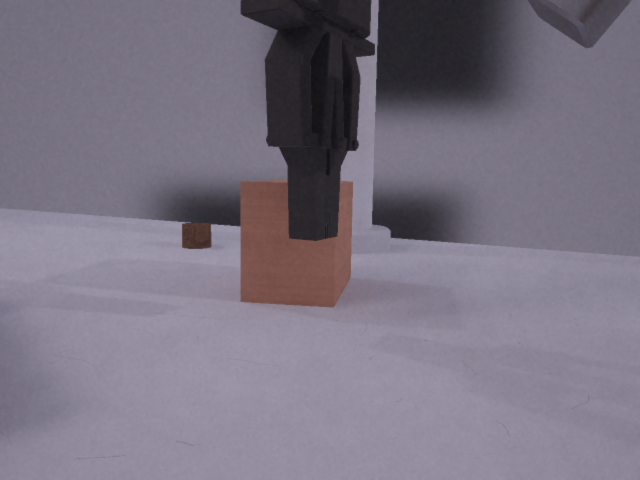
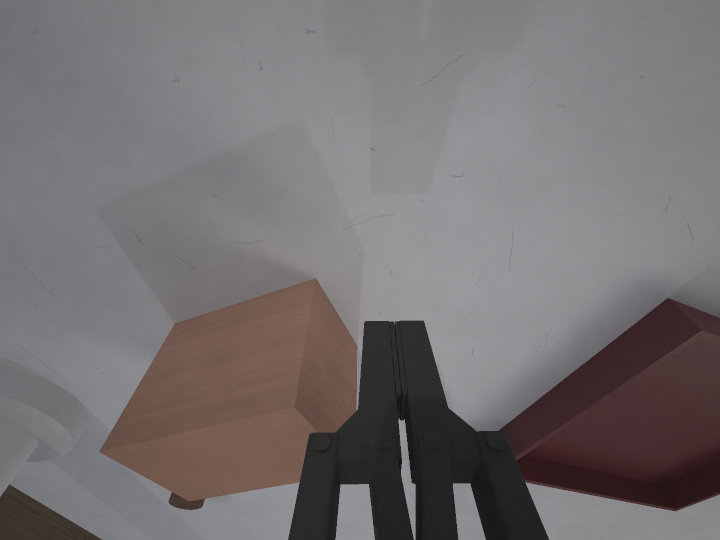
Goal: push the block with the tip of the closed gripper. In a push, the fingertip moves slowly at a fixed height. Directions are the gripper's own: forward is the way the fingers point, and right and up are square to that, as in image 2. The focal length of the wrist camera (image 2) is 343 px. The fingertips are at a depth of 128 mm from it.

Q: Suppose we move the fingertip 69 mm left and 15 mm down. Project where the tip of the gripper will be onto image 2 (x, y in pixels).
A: [221, 362]

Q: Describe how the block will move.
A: It slides, and turns counterclockwise by about 35° (seen from above).
